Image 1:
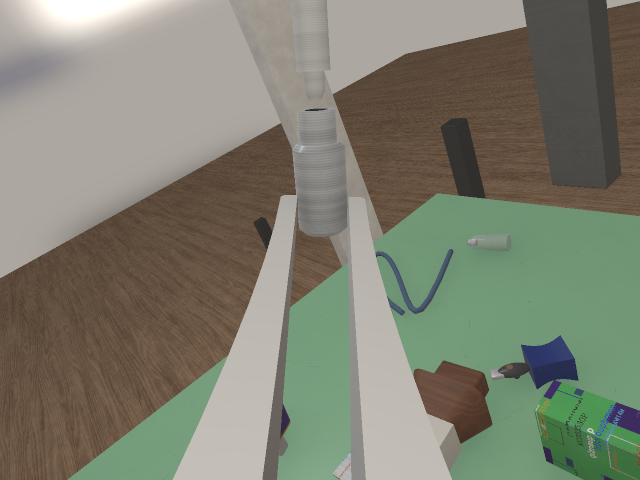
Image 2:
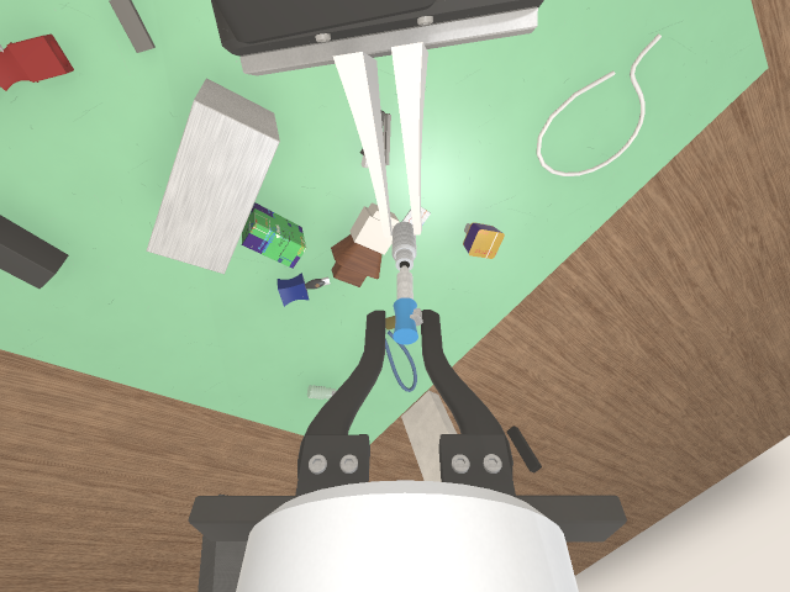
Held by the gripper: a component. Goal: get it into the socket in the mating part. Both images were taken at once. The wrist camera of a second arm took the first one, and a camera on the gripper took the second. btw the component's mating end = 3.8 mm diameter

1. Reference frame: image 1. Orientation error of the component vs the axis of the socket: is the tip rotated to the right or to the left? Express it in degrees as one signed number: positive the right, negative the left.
0
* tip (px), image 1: (315, 99)
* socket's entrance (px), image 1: (316, 109)
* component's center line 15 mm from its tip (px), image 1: (309, 9)
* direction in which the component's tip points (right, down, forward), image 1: [0.07, 0.93, 0.37]
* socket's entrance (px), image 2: (404, 265)
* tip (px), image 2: (404, 267)
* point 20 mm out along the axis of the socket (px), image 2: (405, 300)
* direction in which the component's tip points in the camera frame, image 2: [0.01, -0.70, 0.71]
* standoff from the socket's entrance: 1.7 mm
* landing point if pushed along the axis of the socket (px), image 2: (404, 265)
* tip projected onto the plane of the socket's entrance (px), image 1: (316, 109)
